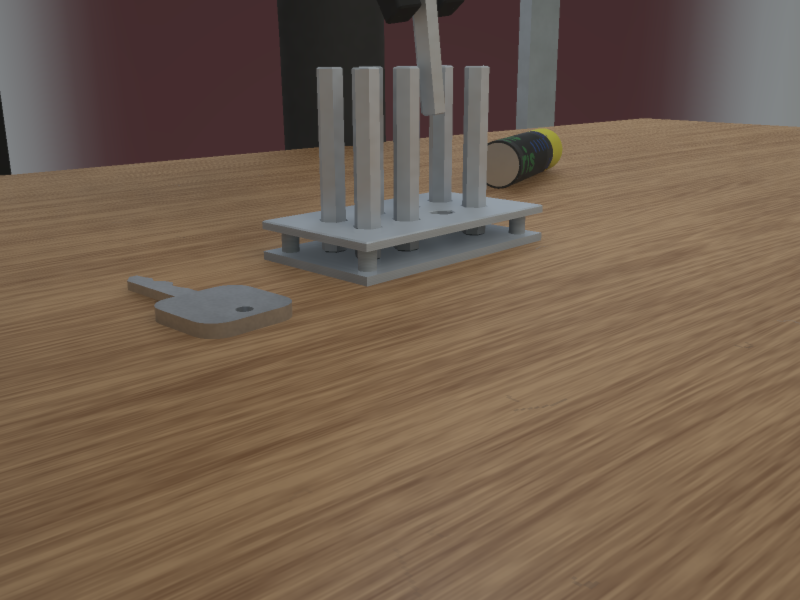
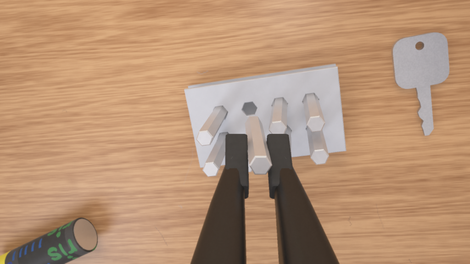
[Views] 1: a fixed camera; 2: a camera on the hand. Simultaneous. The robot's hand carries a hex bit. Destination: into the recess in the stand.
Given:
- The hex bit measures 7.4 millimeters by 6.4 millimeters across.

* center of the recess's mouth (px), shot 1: (441, 211)
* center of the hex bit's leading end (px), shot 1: (433, 113)
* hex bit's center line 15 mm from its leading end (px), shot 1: (428, 59)
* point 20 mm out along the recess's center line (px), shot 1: (442, 143)
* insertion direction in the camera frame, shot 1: [0.00, 0.96, 0.28]
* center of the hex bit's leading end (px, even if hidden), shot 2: (253, 123)
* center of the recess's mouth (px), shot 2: (249, 109)
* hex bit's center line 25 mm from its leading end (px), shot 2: (256, 141)
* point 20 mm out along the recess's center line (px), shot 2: (245, 119)
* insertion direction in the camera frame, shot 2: [0.13, -0.29, 0.95]
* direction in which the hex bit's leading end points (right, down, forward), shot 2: [0.00, -0.29, 0.96]
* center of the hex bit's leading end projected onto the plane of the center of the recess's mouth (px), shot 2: (257, 107)
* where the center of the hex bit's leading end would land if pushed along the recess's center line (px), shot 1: (432, 214)

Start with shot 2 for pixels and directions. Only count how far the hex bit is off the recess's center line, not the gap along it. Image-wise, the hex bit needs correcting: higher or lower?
Lower

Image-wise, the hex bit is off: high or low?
High

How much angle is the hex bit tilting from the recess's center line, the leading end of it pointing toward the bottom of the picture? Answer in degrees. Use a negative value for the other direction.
0

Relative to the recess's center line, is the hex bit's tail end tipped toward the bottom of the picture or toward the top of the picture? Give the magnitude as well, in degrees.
0°

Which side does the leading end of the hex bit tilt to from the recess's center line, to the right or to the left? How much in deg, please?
left, 7°

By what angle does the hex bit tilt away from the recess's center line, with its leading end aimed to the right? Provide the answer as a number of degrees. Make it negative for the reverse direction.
-7

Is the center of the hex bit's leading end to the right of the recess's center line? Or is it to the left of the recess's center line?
right

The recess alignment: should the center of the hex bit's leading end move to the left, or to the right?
left

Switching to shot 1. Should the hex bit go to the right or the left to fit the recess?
It should go to the right.

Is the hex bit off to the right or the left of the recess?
It's off to the left.
